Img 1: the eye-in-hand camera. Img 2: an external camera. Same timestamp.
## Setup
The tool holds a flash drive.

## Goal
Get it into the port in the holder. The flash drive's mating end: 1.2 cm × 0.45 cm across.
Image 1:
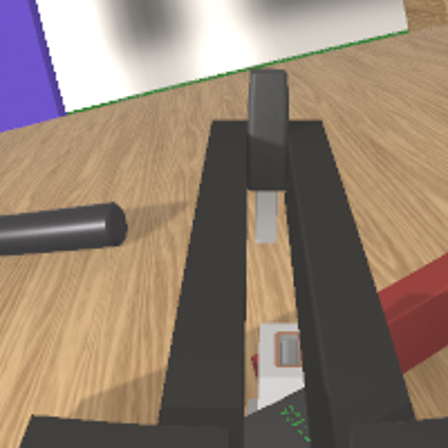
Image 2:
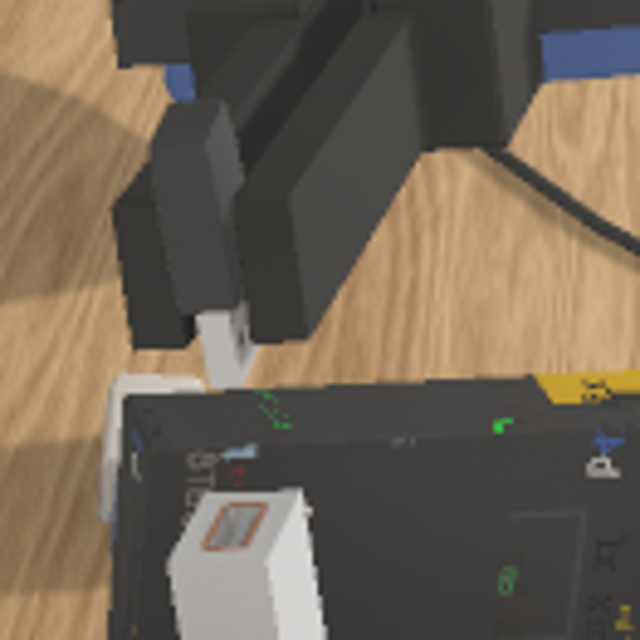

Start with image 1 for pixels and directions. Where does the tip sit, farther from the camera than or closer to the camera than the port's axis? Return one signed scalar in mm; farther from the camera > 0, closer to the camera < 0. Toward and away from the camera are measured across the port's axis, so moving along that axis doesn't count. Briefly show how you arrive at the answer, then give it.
Image 1: tip at (265, 234), port at (288, 349)
Image 2: tip at (235, 366), port at (235, 526)
Let g be the gap along the axis, d the offset away from image 1's camera, and s the offset to the right in image 1
s ≈ -6.1 mm
In image 1 it looks 25.5 mm out along the axis: 0.81 g + 0.59 d + 0.02 s = 25.5
In image 2 it looks 20.9 mm out along the axis: 0.9 g - 0.4 d + 0.14 s = 20.9
Solving: g = 27.0 mm, d = 6.4 mm
Answer: 6.4
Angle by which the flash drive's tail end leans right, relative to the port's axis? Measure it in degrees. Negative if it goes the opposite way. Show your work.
Tip at (265, 234)
30 mm back along its center line: (267, 100)
If it were straight, that would be at (267, 103)
The difference has a component of 0.3 px right
At about 4.75 px/mm, that's 0.3 / 4.75 = 0.1 mm
Its tail end leans asin(0.1 / 30) = 0° that way
Answer: 0
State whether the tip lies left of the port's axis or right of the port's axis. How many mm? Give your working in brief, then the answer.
Tip at (265, 234), port at (288, 349)
Gap along the axis ≈ 26.9 mm
Pushed straight in, it lands at (263, 332)
Its miss has a component of 25.6 px left
Scale that way ≈ 4.23 px/mm
Offset = 25.6 / 4.23 = 6.1 mm
Answer: left, 6.1 mm
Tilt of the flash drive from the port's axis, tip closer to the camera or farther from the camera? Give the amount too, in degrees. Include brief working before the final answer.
If it were straight, the flash drive would be seen about 65° from end-on
It's seen about 70° from end-on
Its tail end leans 70 - 65 = 5° farther from the camera, so its tip points closer to the camera
Answer: closer, 5 degrees
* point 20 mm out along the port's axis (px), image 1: (291, 275)
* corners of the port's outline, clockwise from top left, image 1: (278, 334), (297, 334), (300, 364), (279, 364)
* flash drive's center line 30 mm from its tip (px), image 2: (195, 165)
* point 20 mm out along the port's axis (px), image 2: (212, 394)
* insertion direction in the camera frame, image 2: [0.22, 0.90, 0.37]
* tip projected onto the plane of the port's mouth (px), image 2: (265, 547)
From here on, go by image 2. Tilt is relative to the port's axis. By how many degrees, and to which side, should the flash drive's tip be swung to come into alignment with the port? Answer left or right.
2 degrees, left
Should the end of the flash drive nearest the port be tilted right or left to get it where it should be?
left
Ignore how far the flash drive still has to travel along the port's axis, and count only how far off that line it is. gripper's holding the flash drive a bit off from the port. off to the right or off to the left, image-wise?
to the right
